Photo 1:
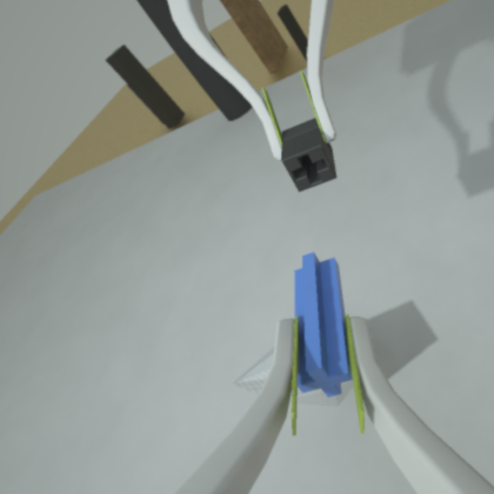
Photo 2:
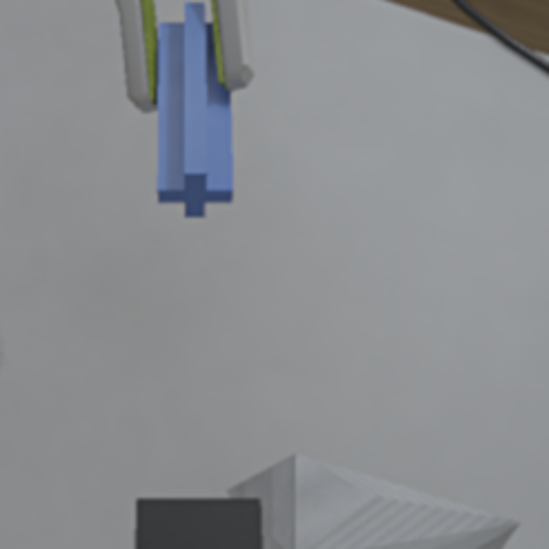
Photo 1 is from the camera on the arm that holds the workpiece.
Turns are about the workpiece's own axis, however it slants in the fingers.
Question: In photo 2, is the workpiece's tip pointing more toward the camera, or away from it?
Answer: Toward

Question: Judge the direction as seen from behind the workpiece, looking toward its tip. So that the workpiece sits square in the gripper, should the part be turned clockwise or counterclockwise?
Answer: Clockwise

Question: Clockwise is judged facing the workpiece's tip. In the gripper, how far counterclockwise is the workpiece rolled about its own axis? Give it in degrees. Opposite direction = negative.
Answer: -22
